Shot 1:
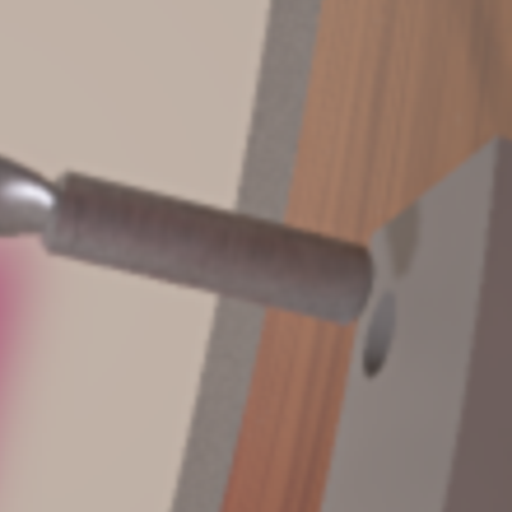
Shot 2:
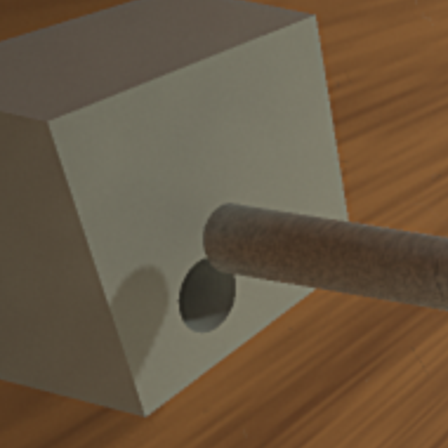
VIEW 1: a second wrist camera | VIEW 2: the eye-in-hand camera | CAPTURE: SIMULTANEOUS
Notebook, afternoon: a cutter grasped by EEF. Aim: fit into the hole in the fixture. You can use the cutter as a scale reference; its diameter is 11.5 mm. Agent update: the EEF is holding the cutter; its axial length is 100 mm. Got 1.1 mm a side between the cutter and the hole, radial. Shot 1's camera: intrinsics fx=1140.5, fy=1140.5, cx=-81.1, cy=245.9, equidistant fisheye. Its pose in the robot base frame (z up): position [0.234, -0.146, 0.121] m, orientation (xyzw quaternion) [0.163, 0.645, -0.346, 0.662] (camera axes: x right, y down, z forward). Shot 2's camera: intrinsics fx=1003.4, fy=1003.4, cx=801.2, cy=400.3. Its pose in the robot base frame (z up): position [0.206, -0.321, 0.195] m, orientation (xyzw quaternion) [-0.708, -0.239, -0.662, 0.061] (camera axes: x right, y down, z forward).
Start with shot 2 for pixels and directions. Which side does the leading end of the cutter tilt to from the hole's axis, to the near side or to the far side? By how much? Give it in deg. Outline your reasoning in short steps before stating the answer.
Leading end at x=223, y=237
30 mm back along its center line: x=390, y=264
If it were straight, that would be at x=391, y=276
The difference has a component of 3.0 px to the near side
At about 3.38 px/mm, that's 3.0 / 3.38 = 0.9 mm
Its rear end leans asin(0.9 / 30) = 2° that way, so its leading end points to the far side
Final answer: far side, 2 deg
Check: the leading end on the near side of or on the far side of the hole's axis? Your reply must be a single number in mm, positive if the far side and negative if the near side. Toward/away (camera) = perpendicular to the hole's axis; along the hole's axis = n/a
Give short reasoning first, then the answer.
Shot 2: leading end at x=223, y=237, hole at x=208, y=295
Shot 1: leading end at x=360, y=287, hole at x=379, y=334
Let g be the gap along the axis, d the offset away from shot 2's camera, and s the offset downward in shot 2
s ≈ -10.1 mm
In shot 2 it looks 0.0 mm out along the axis: 0.79 g + 0.61 d + 0.02 s = 0.0
In shot 1 it looks -5.7 mm across the axis (down is positive): 0.92 d - 0.4 s = -5.7
Solving: g = 8.4 mm, d = -10.6 mm
Final answer: -10.6
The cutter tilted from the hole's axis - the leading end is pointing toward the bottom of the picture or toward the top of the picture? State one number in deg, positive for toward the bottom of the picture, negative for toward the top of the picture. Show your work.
Leading end at x=223, y=237
30 mm back along its center line: x=390, y=264
If it were straight, that would be at x=391, y=276
The difference has a component of 11.1 px toward the top of the picture
At about 6.23 px/mm, that's 11.1 / 6.23 = 1.8 mm
Its rear end leans asin(1.8 / 30) = 3° that way, so its leading end points toward the bottom of the picture
Final answer: 3
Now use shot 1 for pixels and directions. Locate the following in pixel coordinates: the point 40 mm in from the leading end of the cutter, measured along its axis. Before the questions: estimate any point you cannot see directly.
x=84, y=218
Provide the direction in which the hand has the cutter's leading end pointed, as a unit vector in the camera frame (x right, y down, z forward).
[0.97, 0.23, -0.05]
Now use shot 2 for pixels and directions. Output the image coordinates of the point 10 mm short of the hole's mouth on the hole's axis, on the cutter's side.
x=259, y=307
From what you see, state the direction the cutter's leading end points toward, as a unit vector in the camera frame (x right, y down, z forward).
[-0.97, -0.17, 0.14]
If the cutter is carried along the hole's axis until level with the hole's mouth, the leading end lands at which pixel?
x=177, y=226
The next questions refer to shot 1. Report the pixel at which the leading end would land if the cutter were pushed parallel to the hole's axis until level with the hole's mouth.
x=415, y=300
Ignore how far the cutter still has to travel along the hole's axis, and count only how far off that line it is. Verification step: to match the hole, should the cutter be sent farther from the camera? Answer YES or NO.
YES
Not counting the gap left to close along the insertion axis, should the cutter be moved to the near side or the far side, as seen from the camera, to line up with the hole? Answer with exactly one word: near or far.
far
